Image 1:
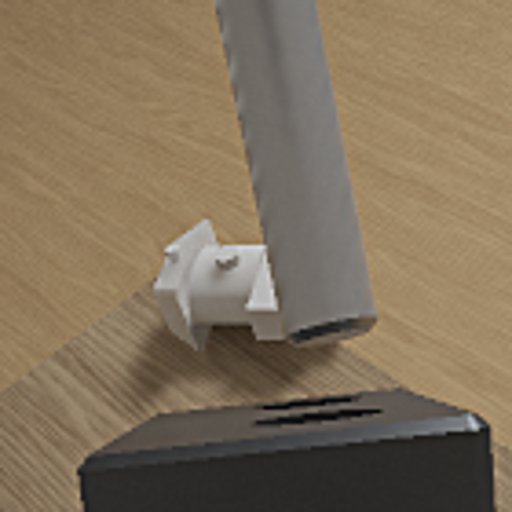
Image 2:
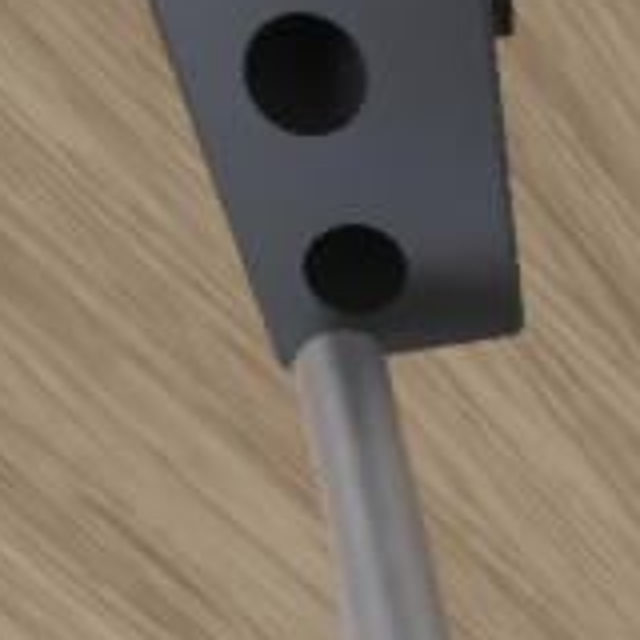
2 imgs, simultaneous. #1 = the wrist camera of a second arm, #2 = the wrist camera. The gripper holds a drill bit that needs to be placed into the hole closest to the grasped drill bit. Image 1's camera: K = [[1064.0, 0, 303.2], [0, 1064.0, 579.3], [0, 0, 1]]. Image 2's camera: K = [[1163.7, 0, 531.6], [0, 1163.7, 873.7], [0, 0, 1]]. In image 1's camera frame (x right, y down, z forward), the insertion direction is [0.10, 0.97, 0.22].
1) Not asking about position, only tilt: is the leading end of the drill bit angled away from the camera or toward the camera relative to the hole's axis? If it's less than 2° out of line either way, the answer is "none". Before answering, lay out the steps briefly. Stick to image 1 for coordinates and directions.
If it were straight, the drill bit would be seen about 90° from end-on
It's seen about 97° from end-on
Its tail end leans 97 - 90 = 7° away from the camera, so its leading end points toward the camera
Answer: Toward
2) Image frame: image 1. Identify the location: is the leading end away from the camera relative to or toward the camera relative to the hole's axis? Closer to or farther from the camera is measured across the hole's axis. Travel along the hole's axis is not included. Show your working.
Image 1: leading end at [333, 338], hole at [308, 403]
Image 2: leading end at [339, 357], hole at [355, 270]
Let g be the gap along the axis, d the offset away from image 1's camera, and s the offset to the right in image 1
s ≈ 3.3 mm
In image 1 it looks 6.7 mm out along the axis: 1.0 g + 0.06 d = 6.7
In image 2 it looks 8.7 mm out along the axis: 0.64 g + 0.76 d + 0.08 s = 8.7
Solving: g = 6.4 mm, d = 5.7 mm
Answer: Away
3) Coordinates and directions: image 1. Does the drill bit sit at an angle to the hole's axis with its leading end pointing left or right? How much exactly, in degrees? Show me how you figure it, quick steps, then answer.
Leading end at [333, 338]
30 mm back along its center line: [276, 57]
If it were straight, that would be at [304, 41]
The difference has a component of 29.6 px left
At about 9.56 px/mm, that's 29.6 / 9.56 = 3.1 mm
Its tail end leans asin(3.1 / 30) = 6° that way, so its leading end points right
Answer: Right, 6°
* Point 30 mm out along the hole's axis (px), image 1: [277, 99]
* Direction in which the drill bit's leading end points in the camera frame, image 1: [0.20, 0.97, 0.10]
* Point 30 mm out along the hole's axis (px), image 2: [374, 483]
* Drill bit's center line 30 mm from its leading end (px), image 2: [389, 587]
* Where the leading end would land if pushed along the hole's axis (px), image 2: [335, 316]
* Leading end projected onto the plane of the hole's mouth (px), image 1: [338, 397]
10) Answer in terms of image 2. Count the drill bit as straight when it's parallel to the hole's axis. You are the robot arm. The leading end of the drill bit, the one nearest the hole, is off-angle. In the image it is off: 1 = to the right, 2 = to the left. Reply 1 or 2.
2
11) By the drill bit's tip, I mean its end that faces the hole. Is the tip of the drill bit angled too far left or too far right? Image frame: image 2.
Too far left
